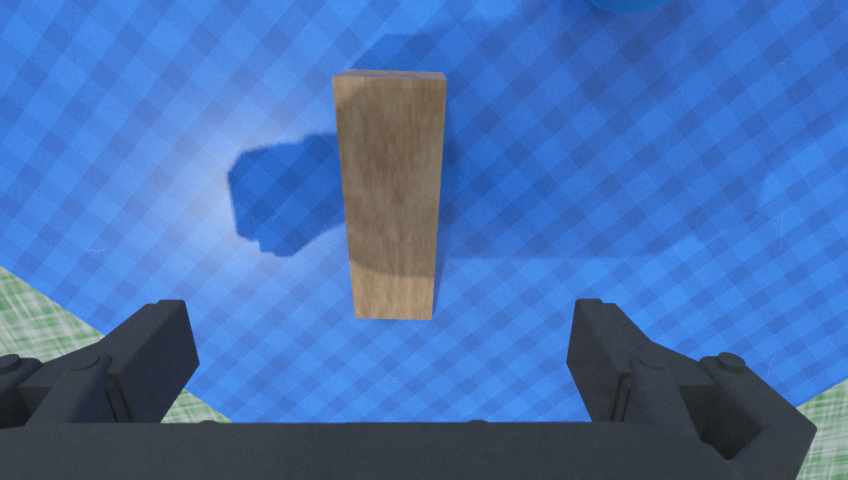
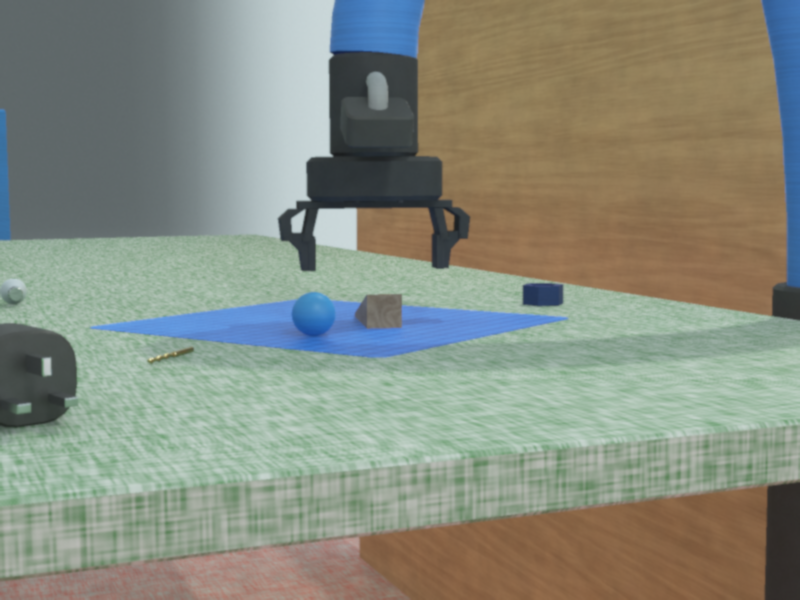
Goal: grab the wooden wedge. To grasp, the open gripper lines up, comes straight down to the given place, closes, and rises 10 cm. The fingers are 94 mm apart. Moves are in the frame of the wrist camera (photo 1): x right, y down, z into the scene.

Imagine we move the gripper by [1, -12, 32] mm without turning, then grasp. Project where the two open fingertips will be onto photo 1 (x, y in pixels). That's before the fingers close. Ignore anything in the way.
[246, 275] and [540, 275]

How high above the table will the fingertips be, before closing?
5 mm

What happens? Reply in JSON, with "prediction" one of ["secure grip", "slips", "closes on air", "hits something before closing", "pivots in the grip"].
{"prediction": "secure grip"}

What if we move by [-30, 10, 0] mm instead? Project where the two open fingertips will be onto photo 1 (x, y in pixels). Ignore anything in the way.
[72, 372] and [448, 371]

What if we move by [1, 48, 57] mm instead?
[271, 430] and [523, 429]
